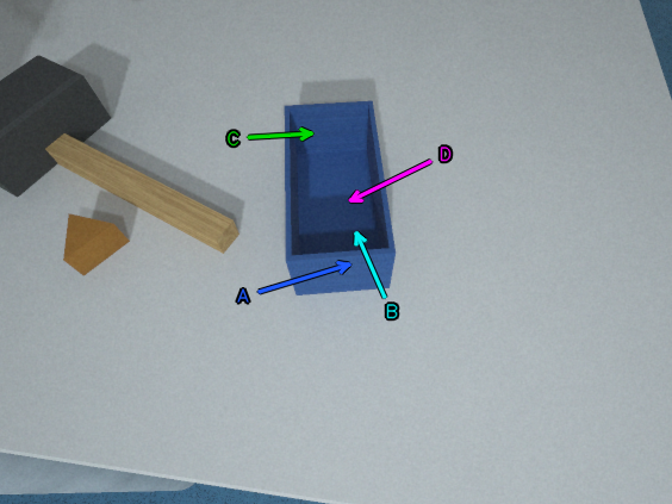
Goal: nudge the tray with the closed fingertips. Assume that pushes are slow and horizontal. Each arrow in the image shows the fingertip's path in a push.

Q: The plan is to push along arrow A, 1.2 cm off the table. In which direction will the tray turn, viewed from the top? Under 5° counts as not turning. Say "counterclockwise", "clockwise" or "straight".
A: counterclockwise

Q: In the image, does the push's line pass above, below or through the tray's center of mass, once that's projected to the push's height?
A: Below it

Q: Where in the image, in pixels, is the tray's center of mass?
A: (336, 199)

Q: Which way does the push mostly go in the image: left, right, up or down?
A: right

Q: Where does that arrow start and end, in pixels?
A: From (259, 291) to (348, 264)
